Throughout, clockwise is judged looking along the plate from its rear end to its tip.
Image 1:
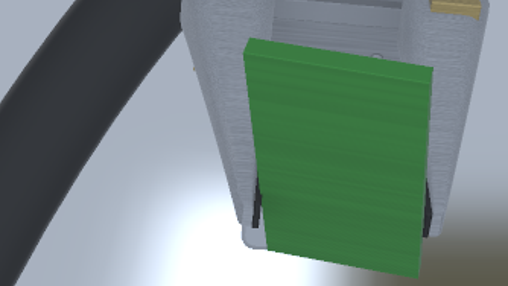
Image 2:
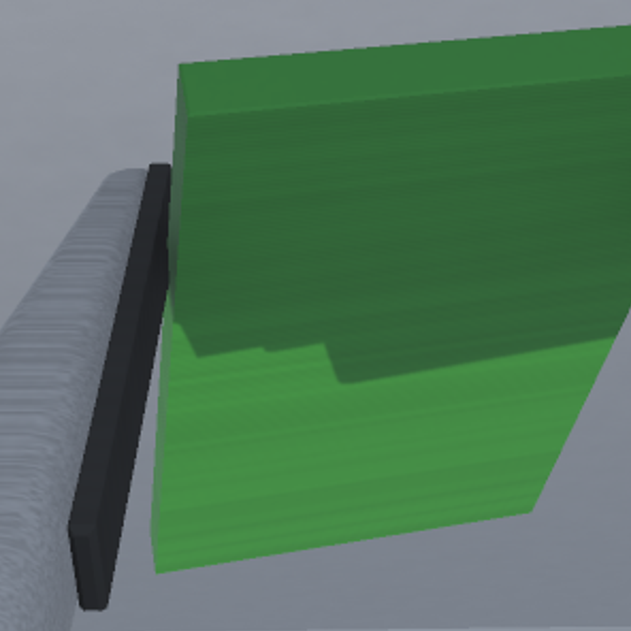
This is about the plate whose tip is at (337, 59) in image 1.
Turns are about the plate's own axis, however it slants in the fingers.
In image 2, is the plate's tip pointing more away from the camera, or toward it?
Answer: Away
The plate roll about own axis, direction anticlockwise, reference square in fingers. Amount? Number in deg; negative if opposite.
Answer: 13
